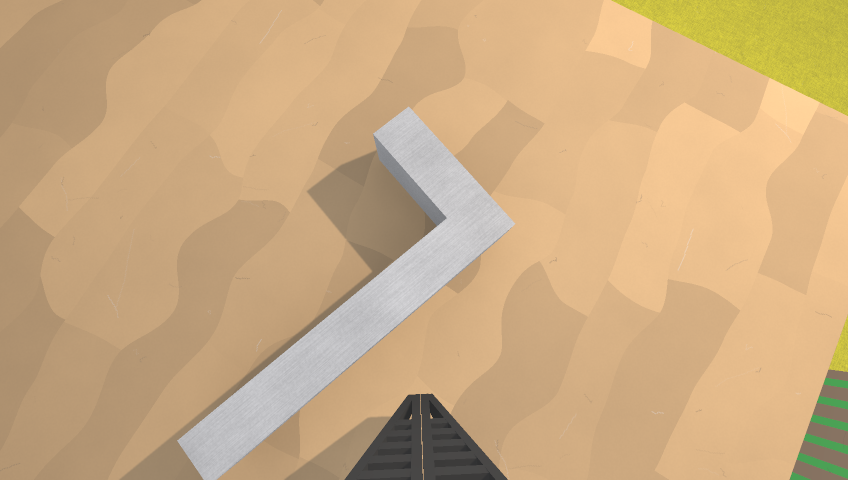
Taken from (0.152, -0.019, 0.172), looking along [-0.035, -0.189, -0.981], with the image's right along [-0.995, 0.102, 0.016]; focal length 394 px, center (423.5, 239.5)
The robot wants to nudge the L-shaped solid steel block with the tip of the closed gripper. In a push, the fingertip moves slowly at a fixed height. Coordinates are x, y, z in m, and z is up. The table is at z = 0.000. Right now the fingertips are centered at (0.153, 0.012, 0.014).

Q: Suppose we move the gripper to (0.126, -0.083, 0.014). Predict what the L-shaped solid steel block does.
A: It slides, and turns counterclockwise by about 20° (seen from above).

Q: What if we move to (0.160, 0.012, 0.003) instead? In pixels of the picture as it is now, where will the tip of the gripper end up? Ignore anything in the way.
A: (403, 395)
